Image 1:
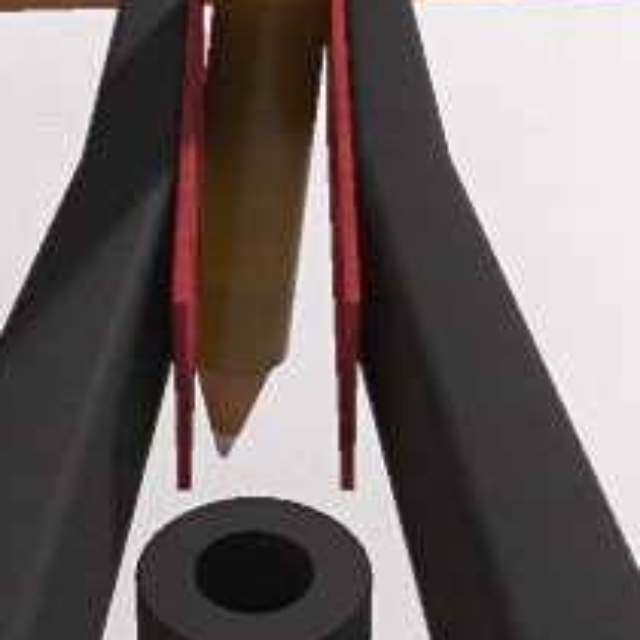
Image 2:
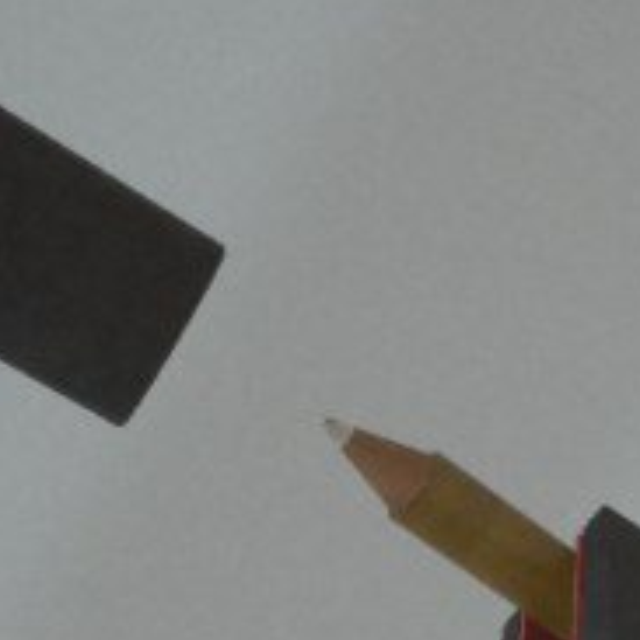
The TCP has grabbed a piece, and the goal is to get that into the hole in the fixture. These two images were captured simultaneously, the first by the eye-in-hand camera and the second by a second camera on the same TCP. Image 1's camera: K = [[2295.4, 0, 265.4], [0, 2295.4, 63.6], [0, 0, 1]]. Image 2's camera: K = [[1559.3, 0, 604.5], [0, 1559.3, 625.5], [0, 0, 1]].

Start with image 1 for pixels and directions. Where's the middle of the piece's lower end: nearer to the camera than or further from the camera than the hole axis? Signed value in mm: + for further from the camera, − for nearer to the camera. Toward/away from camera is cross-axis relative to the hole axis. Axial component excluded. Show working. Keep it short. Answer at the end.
Image 1: leading end at (223, 454), hole at (253, 571)
Image 2: leading end at (323, 420), hole at (174, 338)
Let g be the gap along the axis, d the offset away from image 1's camera, and s the offset to the right in image 1
s ≈ -2.5 mm
In image 1 it looks 9.3 mm out along the axis: 0.75 g + 0.67 d + 0.01 s = 9.3
In image 2 it looks 15.9 mm out along the axis: 1.0 g - 0.04 d - 0.02 s = 15.9
Solving: g = 15.7 mm, d = -3.7 mm
So: -3.7
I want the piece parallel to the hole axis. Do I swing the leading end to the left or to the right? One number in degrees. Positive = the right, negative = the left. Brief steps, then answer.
Leading end at (223, 454)
30 mm back along its center line: (256, 139)
If it were straight, that would be at (219, 138)
The difference has a component of 37.1 px to the right
At about 13.36 px/mm, that's 37.1 / 13.36 = 2.8 mm
Its back end leans asin(2.8 / 30) = 5° that way, so its leading end points to the left
So: 5
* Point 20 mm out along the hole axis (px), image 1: (253, 384)
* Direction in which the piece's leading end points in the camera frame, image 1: [-0.09, 0.87, 0.49]
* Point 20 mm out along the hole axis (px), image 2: (351, 443)
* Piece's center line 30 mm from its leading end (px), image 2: (554, 585)
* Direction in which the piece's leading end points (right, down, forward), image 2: [-0.75, -0.53, -0.40]
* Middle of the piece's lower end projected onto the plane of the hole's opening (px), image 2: (179, 334)
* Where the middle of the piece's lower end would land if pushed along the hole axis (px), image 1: (225, 601)
